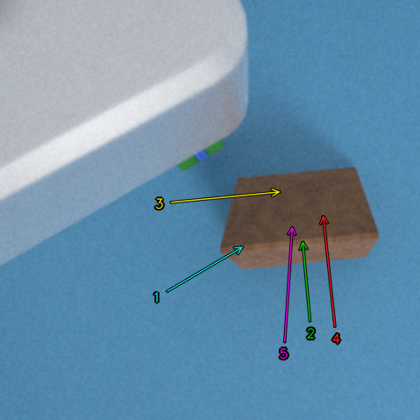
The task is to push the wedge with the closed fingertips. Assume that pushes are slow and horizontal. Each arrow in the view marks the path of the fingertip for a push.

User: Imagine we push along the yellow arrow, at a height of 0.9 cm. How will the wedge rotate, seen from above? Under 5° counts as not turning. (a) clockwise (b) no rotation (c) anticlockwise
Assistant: a
